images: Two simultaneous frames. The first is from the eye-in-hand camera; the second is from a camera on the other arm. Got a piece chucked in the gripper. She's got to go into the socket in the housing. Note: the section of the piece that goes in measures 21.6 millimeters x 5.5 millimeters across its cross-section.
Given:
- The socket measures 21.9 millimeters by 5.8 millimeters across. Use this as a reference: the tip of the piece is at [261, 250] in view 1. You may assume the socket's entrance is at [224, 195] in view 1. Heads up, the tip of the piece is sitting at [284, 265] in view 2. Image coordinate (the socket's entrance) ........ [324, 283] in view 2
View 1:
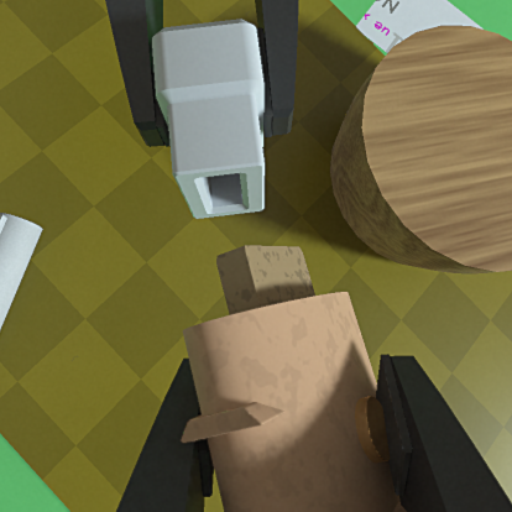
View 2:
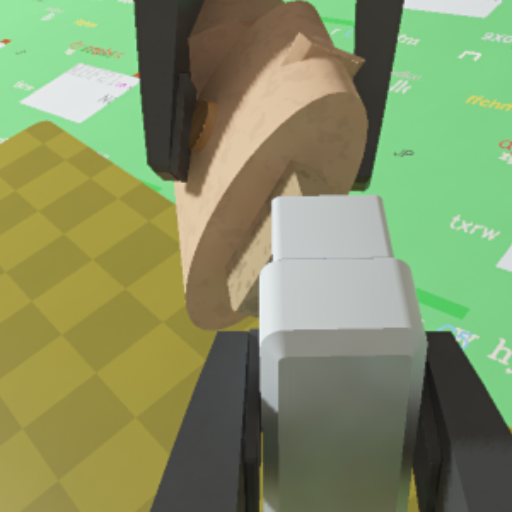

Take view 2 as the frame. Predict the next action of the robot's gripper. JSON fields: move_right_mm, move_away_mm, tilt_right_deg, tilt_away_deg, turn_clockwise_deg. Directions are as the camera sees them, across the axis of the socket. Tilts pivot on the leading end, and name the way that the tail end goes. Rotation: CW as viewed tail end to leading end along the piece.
{"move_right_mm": 5.3, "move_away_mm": -4.9, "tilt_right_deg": 8, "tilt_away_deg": 0, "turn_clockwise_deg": 29}
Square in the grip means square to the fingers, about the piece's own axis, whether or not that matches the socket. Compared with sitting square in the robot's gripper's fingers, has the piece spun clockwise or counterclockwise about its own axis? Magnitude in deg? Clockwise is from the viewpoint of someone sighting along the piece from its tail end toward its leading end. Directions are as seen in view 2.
Counterclockwise, 28°
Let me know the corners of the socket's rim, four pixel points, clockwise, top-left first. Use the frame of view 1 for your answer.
[200, 179], [239, 174], [243, 208], [212, 212]
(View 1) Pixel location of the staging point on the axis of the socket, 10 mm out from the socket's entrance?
[231, 255]
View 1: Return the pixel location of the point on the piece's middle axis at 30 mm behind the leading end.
[313, 438]
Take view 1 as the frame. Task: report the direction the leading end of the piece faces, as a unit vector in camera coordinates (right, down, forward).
[-0.27, -0.92, 0.29]
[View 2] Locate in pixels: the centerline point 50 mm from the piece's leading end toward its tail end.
[239, 87]
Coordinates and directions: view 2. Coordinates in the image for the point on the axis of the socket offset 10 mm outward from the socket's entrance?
[319, 231]
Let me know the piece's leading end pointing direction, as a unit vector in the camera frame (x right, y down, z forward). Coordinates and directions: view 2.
[0.16, 0.48, -0.86]
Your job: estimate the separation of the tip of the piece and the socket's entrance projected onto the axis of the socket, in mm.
9.0 mm
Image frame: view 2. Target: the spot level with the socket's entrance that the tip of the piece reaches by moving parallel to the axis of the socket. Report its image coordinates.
[286, 313]
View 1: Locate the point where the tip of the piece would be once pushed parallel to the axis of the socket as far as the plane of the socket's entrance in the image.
[254, 199]
